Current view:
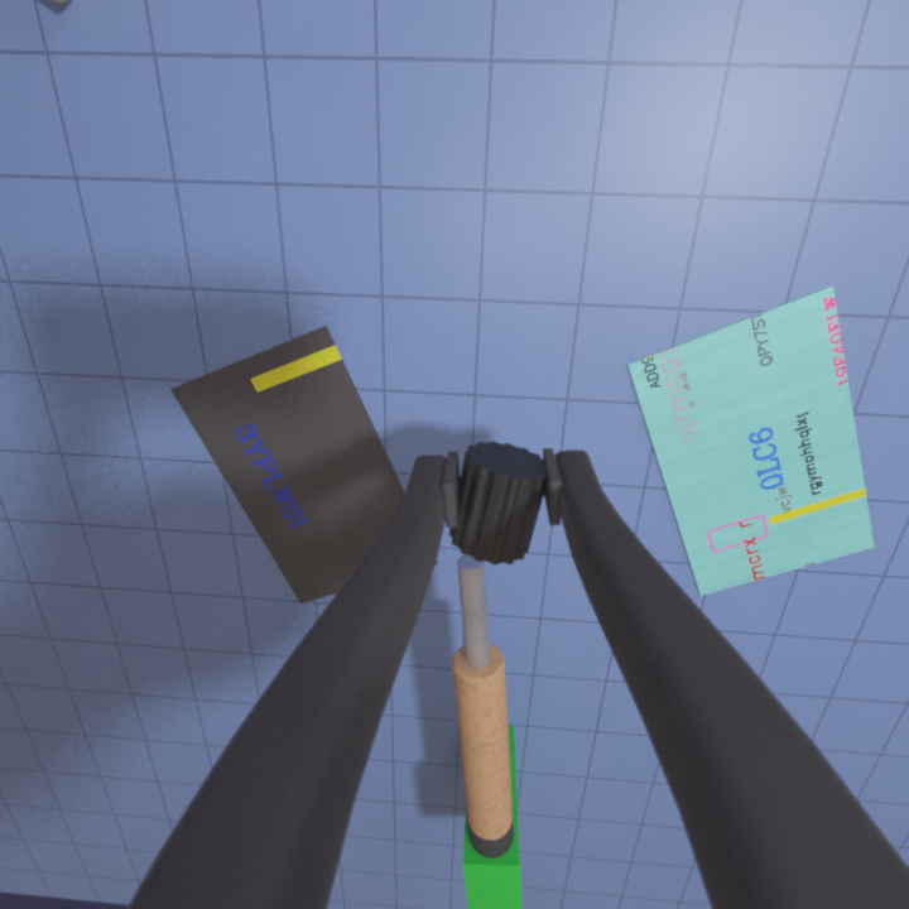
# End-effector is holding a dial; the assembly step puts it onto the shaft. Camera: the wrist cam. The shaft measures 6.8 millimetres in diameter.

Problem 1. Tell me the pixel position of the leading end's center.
(488, 540)
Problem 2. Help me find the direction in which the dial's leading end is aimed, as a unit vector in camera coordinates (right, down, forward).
[-0.18, 0.90, 0.39]
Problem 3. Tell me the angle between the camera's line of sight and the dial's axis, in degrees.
59
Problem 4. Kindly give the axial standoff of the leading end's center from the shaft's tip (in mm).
13
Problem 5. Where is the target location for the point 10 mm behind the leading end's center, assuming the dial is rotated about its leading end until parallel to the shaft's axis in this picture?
(486, 500)
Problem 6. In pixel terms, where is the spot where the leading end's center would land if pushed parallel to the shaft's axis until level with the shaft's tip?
(491, 587)
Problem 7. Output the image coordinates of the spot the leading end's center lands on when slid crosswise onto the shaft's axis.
(467, 517)
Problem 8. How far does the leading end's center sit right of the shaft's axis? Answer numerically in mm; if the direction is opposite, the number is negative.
4
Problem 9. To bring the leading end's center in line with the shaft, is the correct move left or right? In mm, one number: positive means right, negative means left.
-4
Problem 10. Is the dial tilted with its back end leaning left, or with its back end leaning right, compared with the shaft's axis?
Right
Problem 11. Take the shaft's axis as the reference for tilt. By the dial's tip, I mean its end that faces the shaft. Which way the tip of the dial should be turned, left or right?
It should be turned to the right.
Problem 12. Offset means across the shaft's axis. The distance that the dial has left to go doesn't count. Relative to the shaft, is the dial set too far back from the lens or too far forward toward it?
Too far forward toward the lens, 11 mm.
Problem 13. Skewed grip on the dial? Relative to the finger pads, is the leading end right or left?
Left
